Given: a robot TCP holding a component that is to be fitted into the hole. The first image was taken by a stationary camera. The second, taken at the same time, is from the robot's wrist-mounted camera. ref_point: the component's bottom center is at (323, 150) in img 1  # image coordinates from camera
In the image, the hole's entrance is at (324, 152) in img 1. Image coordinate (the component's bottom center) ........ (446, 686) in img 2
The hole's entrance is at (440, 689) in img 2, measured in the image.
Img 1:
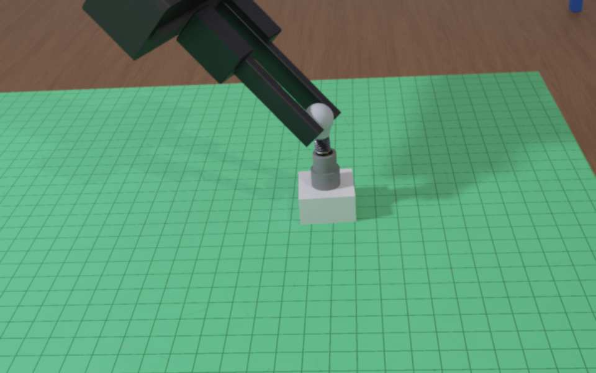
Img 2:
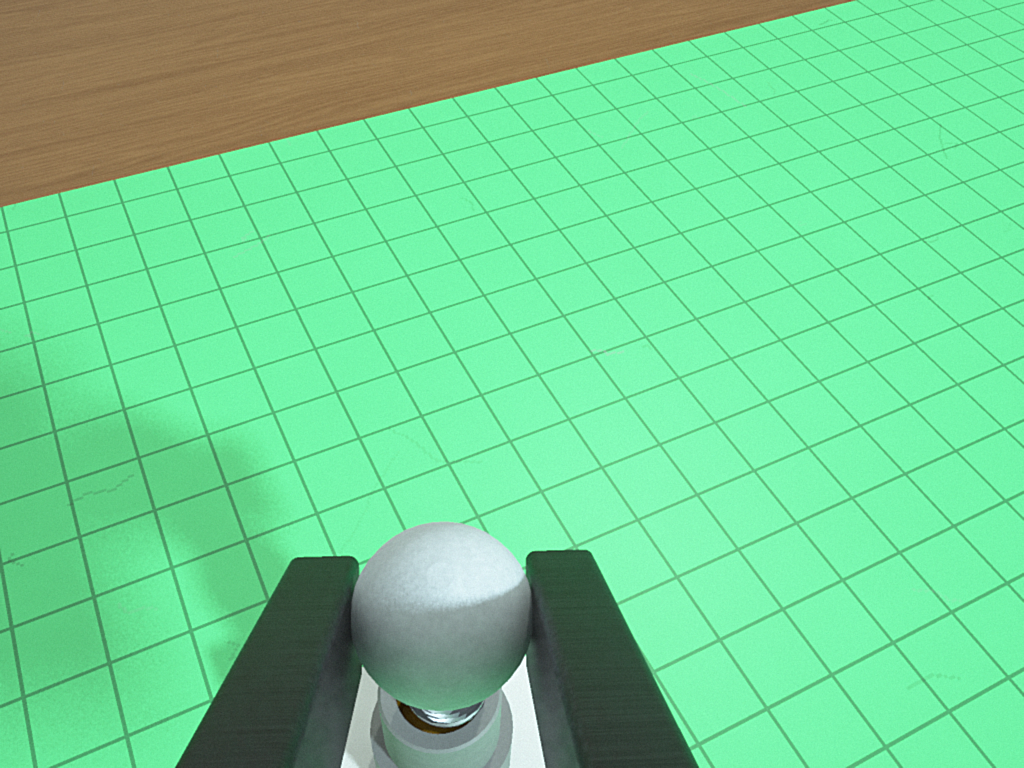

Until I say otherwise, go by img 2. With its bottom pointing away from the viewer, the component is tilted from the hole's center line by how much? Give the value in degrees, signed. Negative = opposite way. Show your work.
If it were straight, the component would be seen about 24° from end-on
It's seen about 19° from end-on
Its upper end leans 24 - 19 = 5° toward the viewer, so its bottom points away from the viewer
So: 5

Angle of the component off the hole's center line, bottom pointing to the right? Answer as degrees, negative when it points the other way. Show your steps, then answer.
Bottom at (446, 686)
30 mm back along its center line: (441, 598)
If it were straight, that would be at (442, 577)
The difference has a component of 1.4 px to the left
At about 8.69 px/mm, that's 1.4 / 8.69 = 0.2 mm
Its upper end leans asin(0.2 / 30) = 0° that way
So: 0

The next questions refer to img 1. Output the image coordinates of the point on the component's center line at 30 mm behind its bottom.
(317, 112)

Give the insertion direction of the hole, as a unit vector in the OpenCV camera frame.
[0.06, 0.86, 0.51]

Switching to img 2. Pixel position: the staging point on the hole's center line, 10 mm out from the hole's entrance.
(438, 658)

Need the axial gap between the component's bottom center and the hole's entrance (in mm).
1.9 mm

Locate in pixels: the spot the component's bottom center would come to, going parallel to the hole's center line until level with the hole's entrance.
(446, 691)

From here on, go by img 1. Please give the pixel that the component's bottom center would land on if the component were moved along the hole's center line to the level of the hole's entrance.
(323, 152)

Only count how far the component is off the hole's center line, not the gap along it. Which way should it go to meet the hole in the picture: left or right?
Right

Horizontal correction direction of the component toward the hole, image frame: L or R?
R
